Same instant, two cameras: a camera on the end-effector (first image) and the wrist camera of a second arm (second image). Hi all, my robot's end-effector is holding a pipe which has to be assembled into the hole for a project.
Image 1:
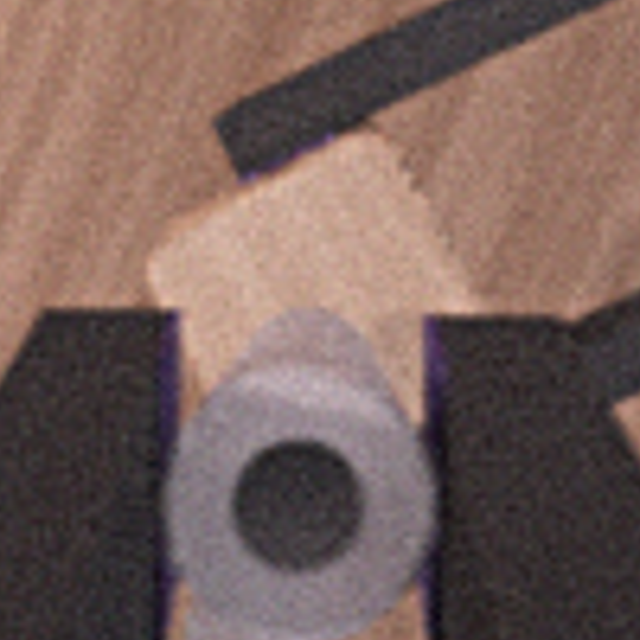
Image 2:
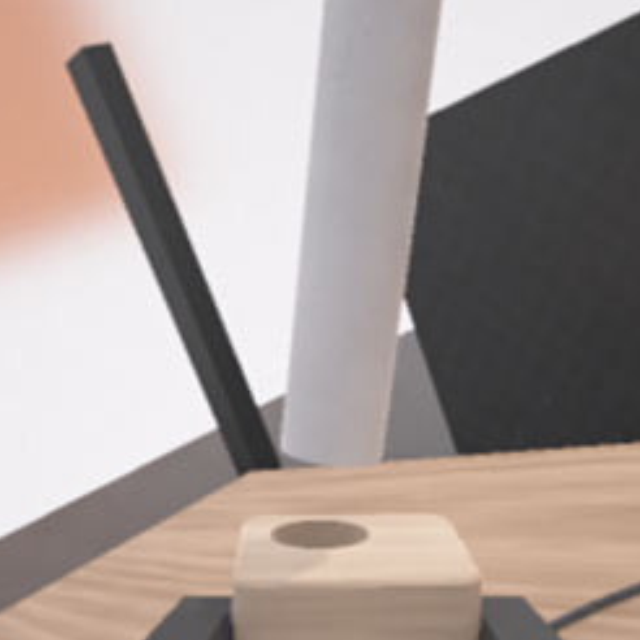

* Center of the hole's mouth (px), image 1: (308, 371)
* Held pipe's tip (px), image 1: (307, 374)
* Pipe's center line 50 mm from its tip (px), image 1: (305, 403)
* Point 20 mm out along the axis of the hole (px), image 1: (308, 399)
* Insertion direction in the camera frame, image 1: [0.00, -0.04, 1.00]
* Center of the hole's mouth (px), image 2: (320, 533)
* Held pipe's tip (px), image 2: (331, 452)
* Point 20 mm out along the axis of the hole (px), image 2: (320, 419)
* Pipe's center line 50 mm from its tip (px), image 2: (368, 131)
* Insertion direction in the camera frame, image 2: [-0.01, 0.96, 0.27]
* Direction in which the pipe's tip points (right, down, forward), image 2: [-0.12, 0.94, 0.31]
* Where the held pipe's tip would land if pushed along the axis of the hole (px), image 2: (331, 535)
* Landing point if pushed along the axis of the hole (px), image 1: (308, 355)
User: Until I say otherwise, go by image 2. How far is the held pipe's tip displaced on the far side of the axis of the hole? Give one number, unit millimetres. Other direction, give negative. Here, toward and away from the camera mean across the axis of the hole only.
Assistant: -0.9
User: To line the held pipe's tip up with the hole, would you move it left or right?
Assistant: Left
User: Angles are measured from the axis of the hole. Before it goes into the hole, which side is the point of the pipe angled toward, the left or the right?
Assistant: It's angled toward the left.
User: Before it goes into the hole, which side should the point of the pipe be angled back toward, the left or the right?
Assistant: It should be angled back toward the right.
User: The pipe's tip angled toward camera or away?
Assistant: away
